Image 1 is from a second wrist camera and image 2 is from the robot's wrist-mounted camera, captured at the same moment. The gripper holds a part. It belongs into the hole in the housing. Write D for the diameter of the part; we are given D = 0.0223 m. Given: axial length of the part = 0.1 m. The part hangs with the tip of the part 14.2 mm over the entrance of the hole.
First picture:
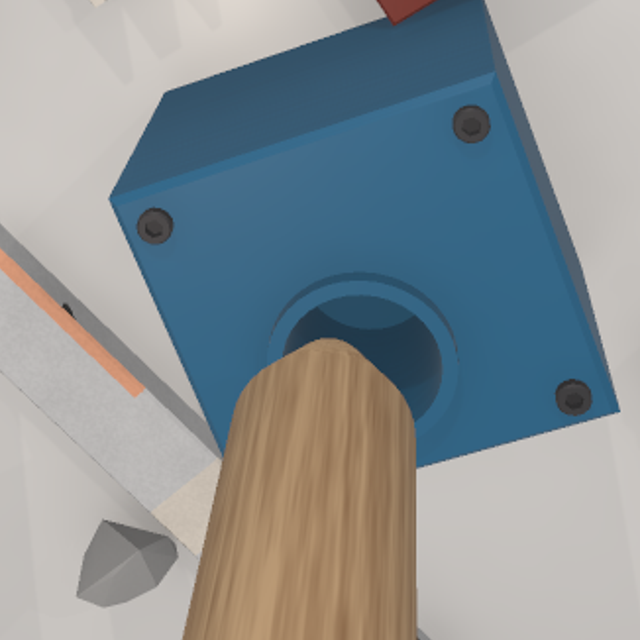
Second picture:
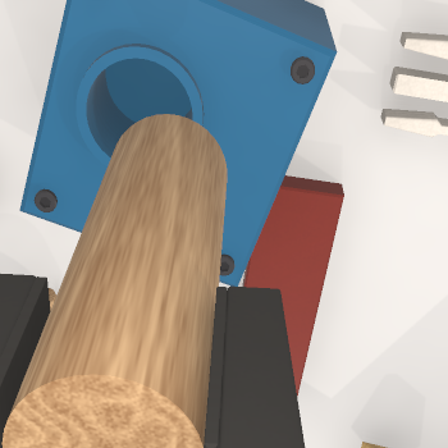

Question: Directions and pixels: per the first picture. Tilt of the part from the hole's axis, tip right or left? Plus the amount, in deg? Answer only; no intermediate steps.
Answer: 0°
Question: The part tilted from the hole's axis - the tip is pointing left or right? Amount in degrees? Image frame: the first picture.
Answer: 0°
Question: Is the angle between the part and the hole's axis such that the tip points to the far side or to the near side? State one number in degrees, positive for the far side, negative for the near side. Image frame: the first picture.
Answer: 0
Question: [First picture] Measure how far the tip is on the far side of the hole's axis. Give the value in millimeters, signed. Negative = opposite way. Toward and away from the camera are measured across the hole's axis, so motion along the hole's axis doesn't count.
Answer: -7.8
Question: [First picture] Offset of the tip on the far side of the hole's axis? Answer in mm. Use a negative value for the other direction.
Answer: -7.8
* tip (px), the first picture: (329, 371)
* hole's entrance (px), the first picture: (361, 367)
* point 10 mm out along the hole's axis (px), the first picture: (359, 408)
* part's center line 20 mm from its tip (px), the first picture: (319, 469)
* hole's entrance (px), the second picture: (139, 115)
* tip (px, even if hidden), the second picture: (174, 150)
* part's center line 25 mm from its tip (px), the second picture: (163, 197)
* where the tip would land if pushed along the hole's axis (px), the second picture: (179, 128)
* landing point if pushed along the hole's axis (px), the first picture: (335, 315)
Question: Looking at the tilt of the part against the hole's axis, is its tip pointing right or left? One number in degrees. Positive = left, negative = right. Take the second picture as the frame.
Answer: 0
